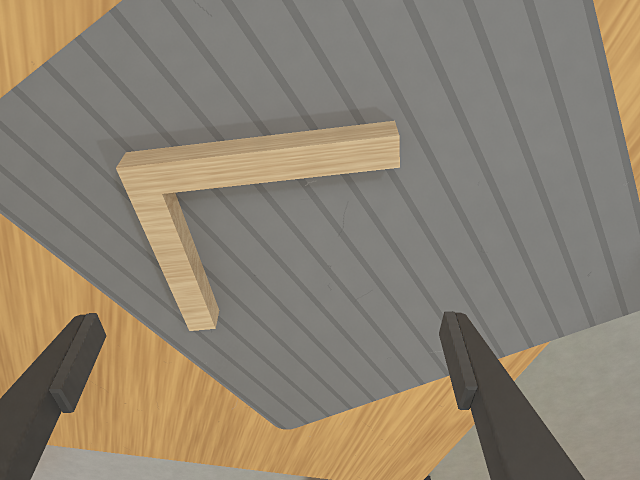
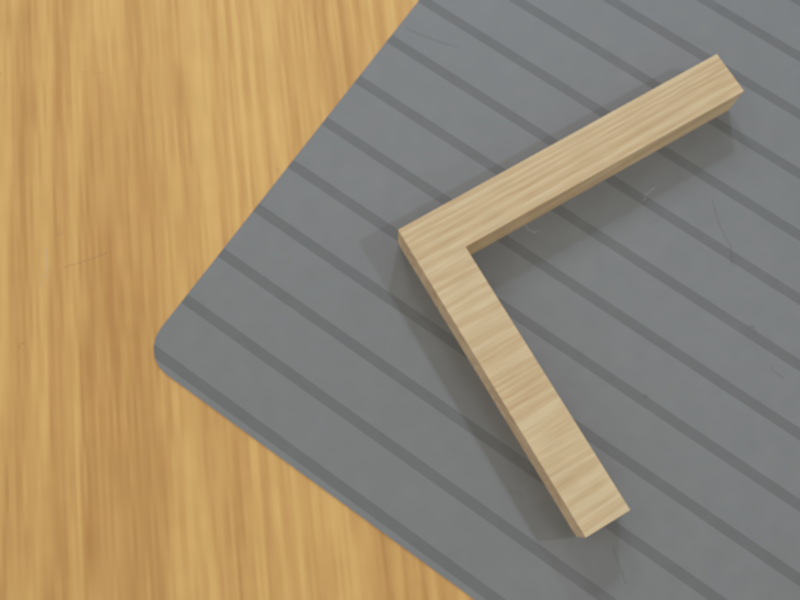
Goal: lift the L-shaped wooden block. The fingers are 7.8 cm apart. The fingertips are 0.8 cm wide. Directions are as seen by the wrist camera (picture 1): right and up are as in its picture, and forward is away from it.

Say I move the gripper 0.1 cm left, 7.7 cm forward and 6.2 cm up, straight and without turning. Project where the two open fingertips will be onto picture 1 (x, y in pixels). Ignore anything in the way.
(189, 130) and (388, 130)

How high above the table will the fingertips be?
7.2 cm

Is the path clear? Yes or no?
Yes

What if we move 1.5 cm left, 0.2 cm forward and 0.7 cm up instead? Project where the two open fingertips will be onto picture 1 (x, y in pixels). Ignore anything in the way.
(41, 290) and (374, 289)

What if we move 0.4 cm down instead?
(102, 343) and (440, 341)

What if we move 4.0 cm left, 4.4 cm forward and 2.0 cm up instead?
(39, 238) and (282, 237)
